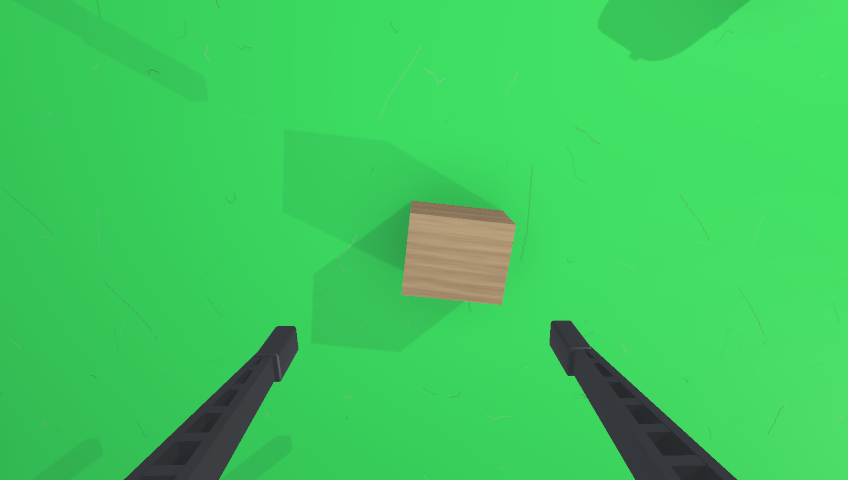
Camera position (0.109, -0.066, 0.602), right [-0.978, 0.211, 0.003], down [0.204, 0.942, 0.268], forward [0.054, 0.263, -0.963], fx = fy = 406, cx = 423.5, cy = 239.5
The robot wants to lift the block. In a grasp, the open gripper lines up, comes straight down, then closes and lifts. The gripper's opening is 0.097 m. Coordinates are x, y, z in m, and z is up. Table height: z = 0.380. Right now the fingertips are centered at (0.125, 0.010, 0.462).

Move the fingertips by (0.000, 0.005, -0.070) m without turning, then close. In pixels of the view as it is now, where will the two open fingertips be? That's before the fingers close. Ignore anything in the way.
(338, 282) and (513, 279)

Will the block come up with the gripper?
No.
